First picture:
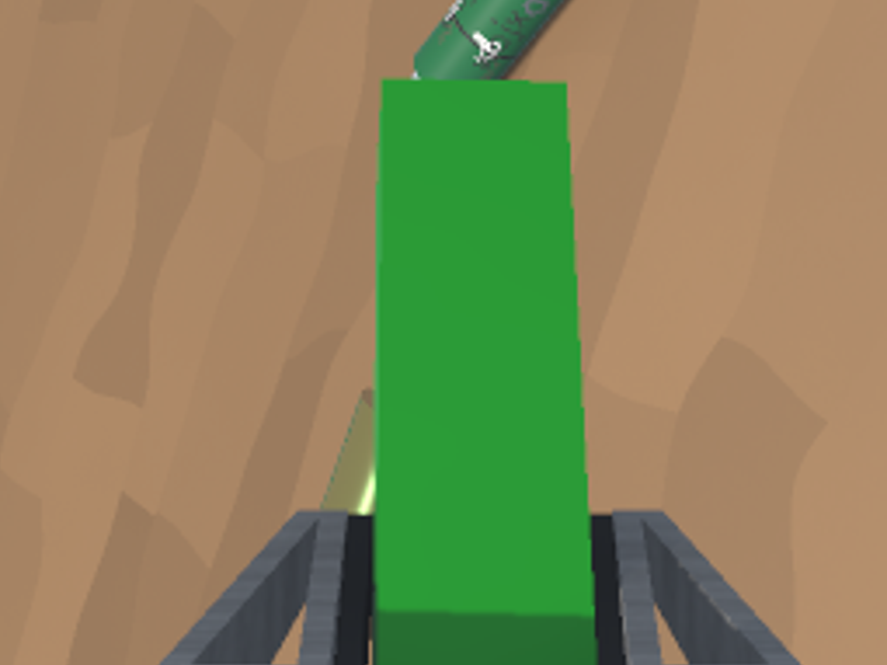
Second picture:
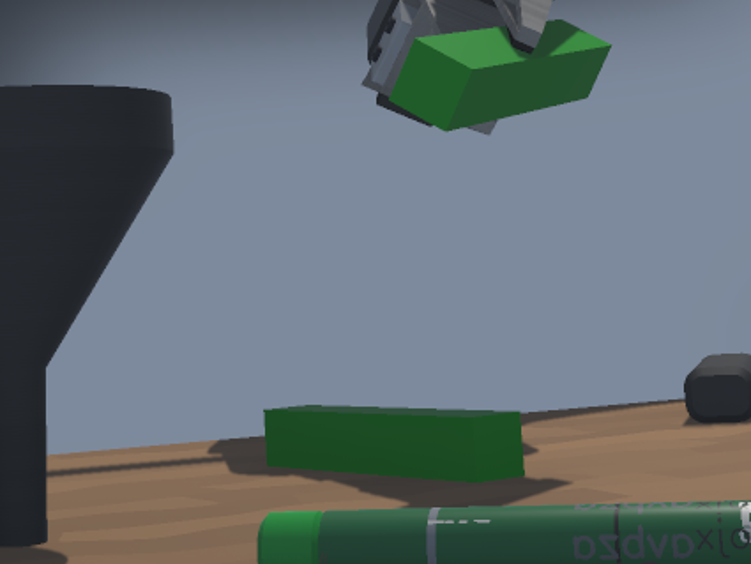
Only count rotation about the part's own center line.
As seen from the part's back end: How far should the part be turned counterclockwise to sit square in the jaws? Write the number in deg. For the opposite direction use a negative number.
+4

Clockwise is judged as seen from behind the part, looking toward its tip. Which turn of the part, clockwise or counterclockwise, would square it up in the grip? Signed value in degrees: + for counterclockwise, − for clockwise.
+4
